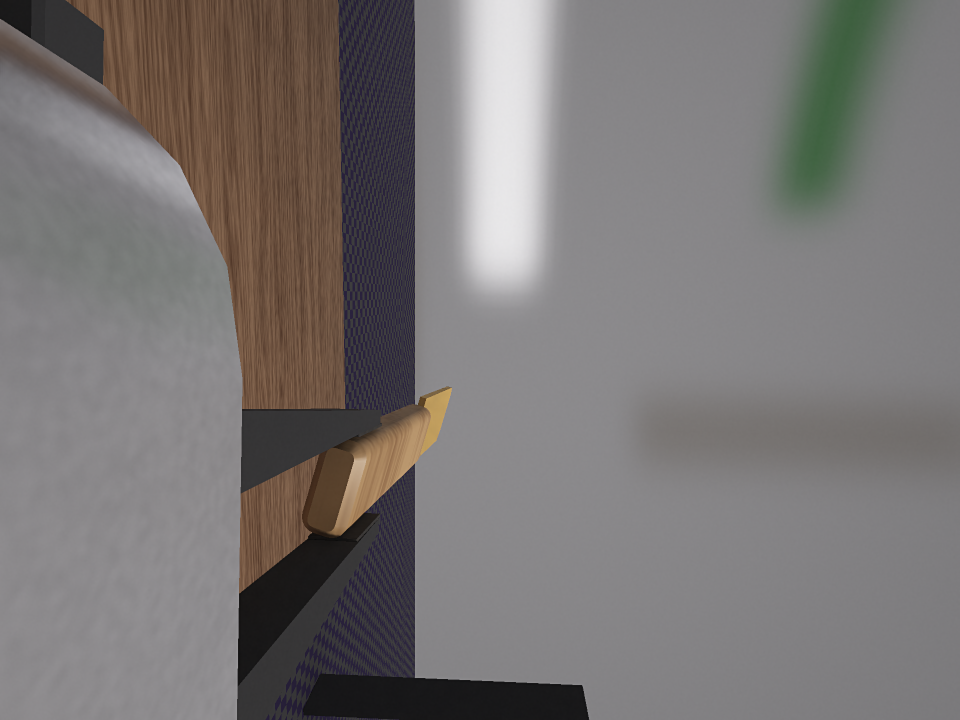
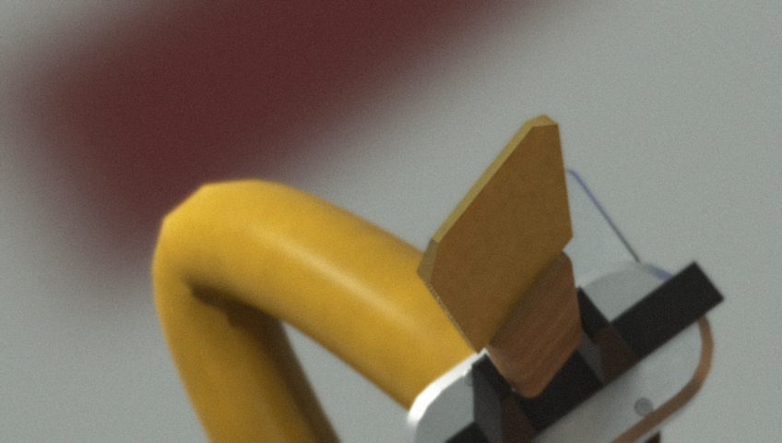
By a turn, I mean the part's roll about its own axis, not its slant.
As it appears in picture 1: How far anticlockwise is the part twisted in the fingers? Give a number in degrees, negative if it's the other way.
-16
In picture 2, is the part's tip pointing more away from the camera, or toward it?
toward
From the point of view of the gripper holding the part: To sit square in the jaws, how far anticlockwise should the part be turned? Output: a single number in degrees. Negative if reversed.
16
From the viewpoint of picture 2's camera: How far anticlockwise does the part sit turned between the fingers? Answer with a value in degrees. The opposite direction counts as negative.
16
